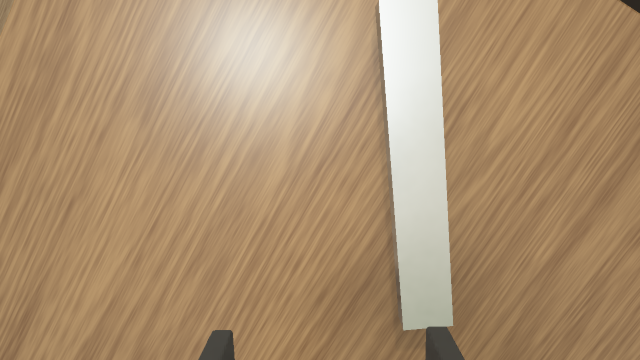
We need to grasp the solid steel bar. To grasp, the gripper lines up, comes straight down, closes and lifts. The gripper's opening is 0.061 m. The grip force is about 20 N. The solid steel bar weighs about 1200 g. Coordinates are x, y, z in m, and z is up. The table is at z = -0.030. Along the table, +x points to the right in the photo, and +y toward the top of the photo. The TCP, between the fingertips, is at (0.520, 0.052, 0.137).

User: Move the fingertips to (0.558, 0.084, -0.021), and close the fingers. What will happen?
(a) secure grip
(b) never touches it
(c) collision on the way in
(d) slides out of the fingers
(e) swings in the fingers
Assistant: c
